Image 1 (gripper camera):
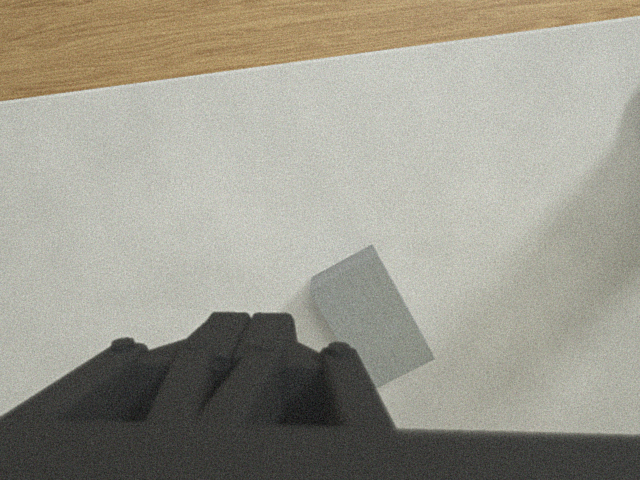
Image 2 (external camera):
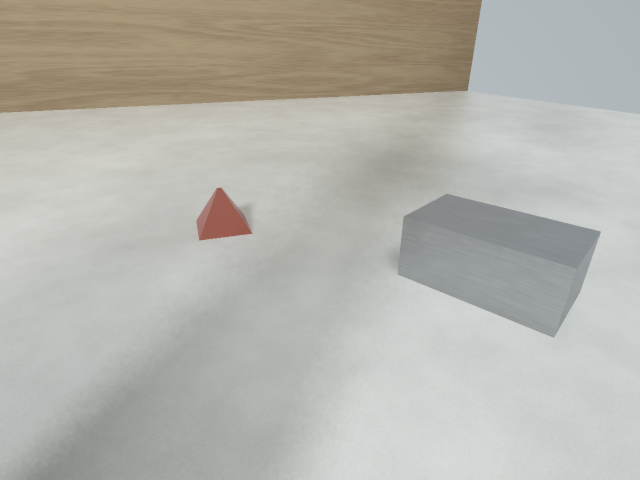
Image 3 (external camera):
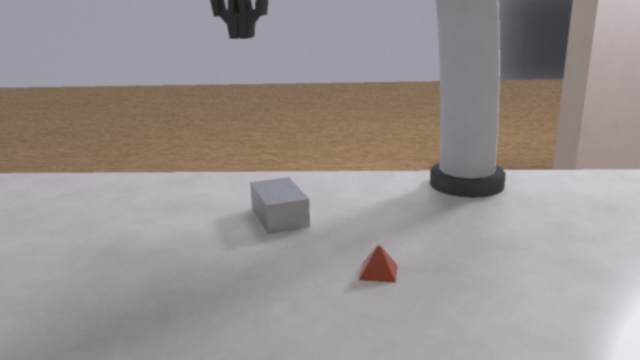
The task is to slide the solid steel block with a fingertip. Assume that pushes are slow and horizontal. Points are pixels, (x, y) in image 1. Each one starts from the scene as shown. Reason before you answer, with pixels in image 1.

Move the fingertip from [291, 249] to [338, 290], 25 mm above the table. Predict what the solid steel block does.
Center of mass: [370, 316]
Looking along the push, its line passes 1 mm left of the center of mass.
That leaves almost no lever to turn it.
Answer: It slides along with almost no turn.

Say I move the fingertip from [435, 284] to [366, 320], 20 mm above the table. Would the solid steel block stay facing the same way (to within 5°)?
Center of mass: [370, 316]
The line of the push goes through the center of mass.
That leaves almost no lever to turn it.
Answer: Yes.
